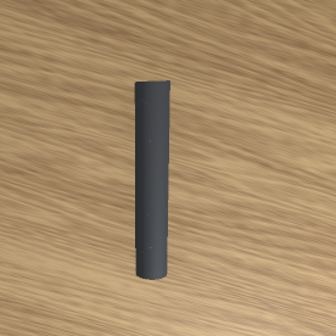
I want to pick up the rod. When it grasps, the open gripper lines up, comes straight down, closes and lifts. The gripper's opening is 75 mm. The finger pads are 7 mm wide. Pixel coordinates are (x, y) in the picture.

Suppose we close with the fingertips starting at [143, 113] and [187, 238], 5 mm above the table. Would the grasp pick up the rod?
No
